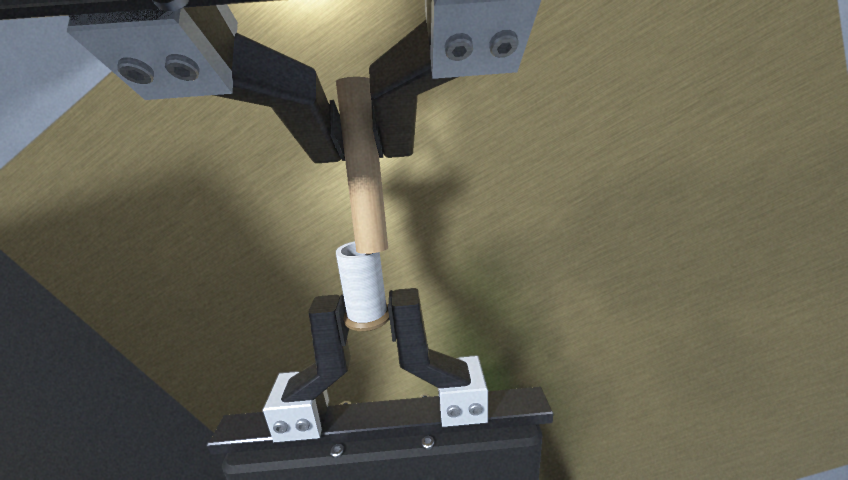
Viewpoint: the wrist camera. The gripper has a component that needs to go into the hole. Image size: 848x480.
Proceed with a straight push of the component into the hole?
No. Swing the component's tail end 10 degrees nearer to the camera, pivoting on its leading end. Shift the component 5 mm to the left and 4 mm further from the camera. Then slide it straight in.
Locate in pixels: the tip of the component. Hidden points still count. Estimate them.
[372, 249]
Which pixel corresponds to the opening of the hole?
[357, 249]
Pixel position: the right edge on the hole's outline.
[373, 246]
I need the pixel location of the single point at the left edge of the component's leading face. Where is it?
[356, 251]
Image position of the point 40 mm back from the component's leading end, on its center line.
[357, 114]
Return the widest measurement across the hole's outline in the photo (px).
33 px
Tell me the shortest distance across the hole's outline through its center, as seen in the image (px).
13 px
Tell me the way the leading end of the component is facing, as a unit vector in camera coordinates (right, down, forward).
[0.08, 0.97, 0.21]
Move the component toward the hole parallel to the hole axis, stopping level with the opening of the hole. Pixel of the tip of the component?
[372, 252]
